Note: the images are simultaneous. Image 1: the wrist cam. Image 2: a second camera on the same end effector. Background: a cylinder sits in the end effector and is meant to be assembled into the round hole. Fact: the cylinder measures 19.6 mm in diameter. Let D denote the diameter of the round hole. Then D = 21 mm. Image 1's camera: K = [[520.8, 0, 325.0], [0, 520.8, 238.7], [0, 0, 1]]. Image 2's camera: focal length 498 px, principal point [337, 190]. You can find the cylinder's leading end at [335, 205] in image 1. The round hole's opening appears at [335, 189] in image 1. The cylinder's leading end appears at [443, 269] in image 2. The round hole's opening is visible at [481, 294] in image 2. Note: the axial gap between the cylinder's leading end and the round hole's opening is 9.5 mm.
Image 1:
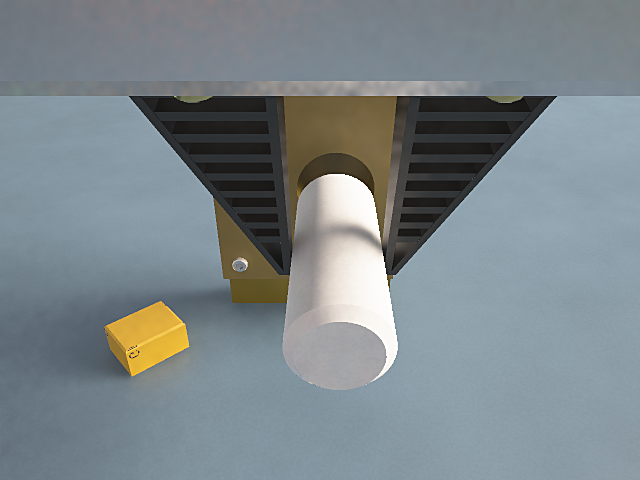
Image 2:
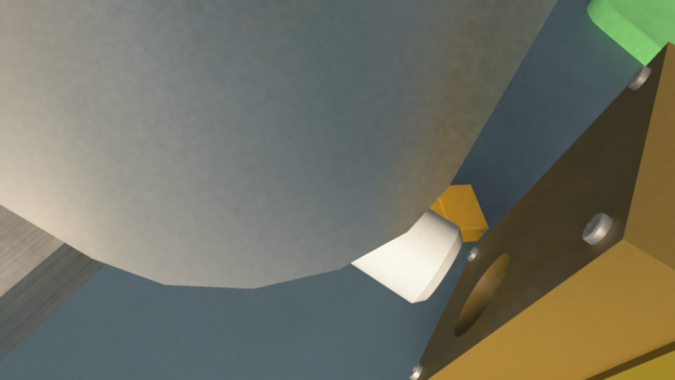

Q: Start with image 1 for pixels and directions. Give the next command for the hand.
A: It's lined up and straight, so slide it straight in.
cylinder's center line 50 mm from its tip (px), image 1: [339, 341]
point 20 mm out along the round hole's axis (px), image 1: [336, 226]
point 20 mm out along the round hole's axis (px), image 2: [401, 243]
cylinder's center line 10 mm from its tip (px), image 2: [404, 244]
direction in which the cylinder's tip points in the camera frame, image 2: [0.84, 0.53, -0.15]
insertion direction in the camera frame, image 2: [0.84, 0.53, -0.14]
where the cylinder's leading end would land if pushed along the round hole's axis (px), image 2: [481, 294]
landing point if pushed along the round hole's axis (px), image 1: [335, 189]
